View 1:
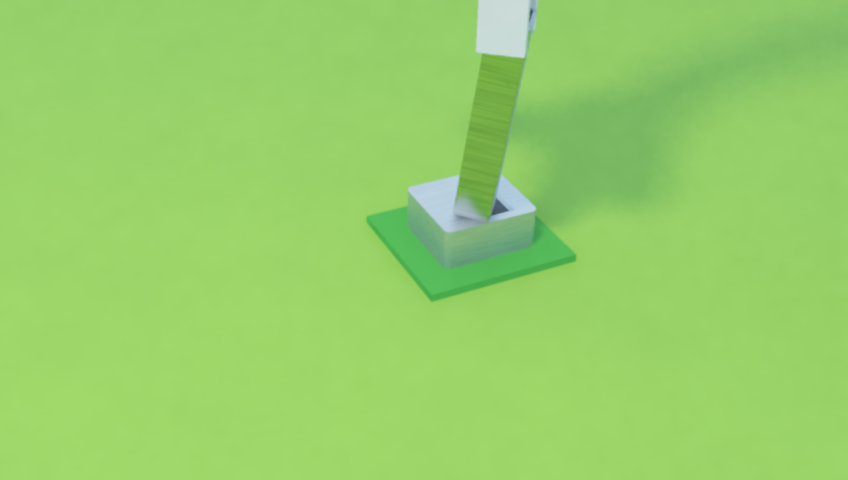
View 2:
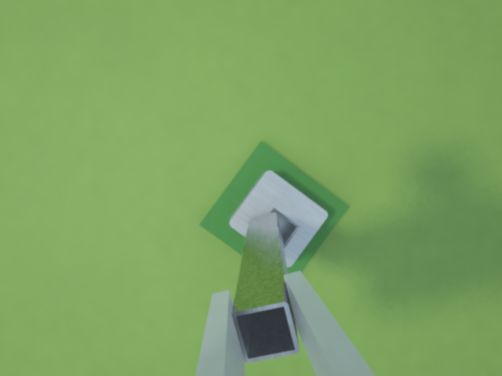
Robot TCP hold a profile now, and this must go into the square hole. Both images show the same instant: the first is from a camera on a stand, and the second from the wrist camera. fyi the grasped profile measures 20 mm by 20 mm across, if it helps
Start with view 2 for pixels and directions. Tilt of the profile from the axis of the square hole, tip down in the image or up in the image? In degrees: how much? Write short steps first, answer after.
Tip at (265, 228)
50 mm back along its center line: (265, 255)
If it were straight, that would be at (273, 241)
The difference has a component of 14.2 px down in the image
At about 1.8 px/mm, that's 14.2 / 1.8 = 7.9 mm
Its rear end leans asin(7.9 / 50) = 9° that way, so its tip points up in the image
Answer: up, 9°
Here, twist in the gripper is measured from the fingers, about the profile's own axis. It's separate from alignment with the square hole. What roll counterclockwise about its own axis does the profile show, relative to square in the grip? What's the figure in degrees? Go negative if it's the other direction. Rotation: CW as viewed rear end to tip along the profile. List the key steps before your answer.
Across its tip, its midline runs from (251, 231) to (279, 225)
Square in the fingers, that would run from (251, 231) to (279, 225)
So it's rolled about 0°
Answer: 0
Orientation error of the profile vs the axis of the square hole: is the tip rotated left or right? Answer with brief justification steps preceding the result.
Tip at (265, 228)
50 mm back along its center line: (265, 255)
If it were straight, that would be at (273, 241)
The difference has a component of 8.1 px left
At about 1.8 px/mm, that's 8.1 / 1.8 = 4.5 mm
Its rear end leans asin(4.5 / 50) = 5° that way, so its tip points right
Answer: right
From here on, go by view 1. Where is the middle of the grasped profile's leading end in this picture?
(474, 206)
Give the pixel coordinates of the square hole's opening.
(484, 204)
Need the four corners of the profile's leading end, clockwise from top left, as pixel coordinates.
(460, 190), (496, 199), (488, 222), (452, 213)
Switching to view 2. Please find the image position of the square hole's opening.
(277, 230)
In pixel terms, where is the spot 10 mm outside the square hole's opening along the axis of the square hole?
(279, 232)
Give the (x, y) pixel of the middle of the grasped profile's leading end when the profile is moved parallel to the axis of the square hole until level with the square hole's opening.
(265, 227)
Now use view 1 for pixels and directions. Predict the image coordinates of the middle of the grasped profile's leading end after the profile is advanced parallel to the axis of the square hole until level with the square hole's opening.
(474, 210)
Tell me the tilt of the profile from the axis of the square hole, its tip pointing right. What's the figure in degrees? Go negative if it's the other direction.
-6
